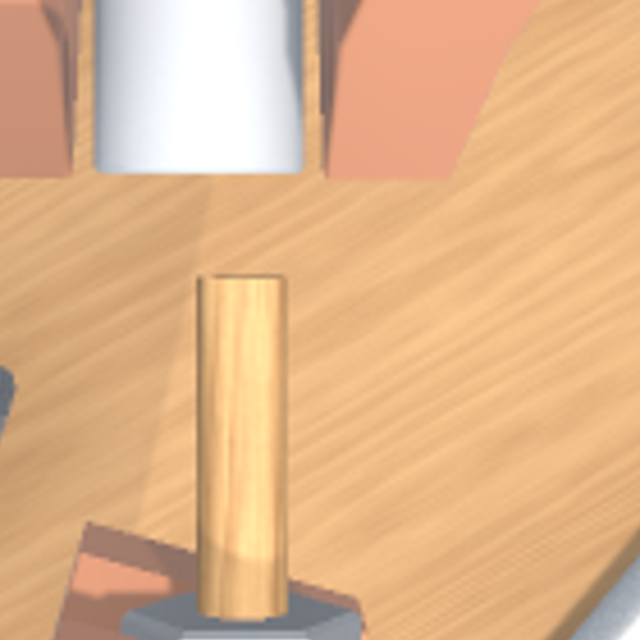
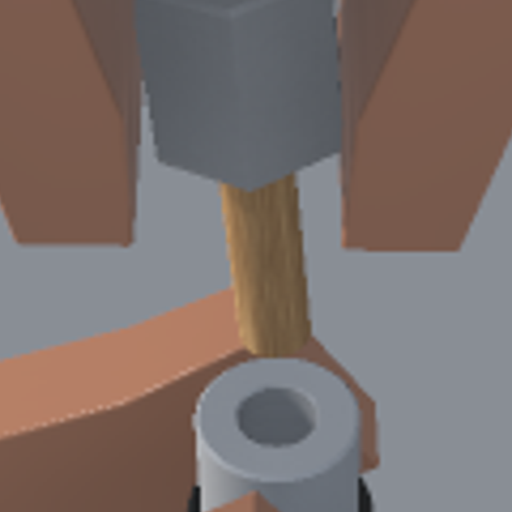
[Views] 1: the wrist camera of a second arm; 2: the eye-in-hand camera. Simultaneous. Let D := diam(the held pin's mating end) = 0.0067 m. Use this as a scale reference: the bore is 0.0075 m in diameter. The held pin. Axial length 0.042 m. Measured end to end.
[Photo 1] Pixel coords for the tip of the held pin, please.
[242, 277]

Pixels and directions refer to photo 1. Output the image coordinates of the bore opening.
[198, 172]

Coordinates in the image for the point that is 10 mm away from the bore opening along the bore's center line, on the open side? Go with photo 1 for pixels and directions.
[197, 305]

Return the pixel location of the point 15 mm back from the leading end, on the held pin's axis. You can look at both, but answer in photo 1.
[241, 480]

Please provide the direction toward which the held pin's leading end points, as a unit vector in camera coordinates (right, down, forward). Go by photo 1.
[0.00, -1.00, 0.09]

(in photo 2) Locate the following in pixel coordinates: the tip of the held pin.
[275, 331]

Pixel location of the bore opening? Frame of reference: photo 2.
[277, 414]

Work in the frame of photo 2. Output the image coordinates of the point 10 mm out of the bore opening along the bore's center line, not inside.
[275, 341]

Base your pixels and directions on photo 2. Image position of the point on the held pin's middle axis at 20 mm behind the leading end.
[256, 168]

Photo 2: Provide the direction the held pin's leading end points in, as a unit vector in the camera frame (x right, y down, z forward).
[0.09, 0.75, 0.66]

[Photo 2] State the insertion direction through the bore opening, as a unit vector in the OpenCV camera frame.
[0.03, 0.75, 0.66]

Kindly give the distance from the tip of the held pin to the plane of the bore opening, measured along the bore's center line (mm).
7.9

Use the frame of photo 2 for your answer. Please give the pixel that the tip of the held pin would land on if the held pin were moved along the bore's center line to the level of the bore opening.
[276, 388]

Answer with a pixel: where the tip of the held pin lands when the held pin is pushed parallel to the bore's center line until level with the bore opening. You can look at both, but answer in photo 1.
[242, 172]

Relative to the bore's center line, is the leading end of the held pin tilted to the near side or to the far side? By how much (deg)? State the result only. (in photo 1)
4 deg to the far side

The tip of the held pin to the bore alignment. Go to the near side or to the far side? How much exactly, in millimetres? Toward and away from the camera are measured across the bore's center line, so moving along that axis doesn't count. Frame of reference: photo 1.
0.0 mm

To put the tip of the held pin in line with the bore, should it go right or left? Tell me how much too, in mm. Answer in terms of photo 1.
3.4 mm left

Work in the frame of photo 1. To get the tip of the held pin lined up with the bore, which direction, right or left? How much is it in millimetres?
3.4 mm left
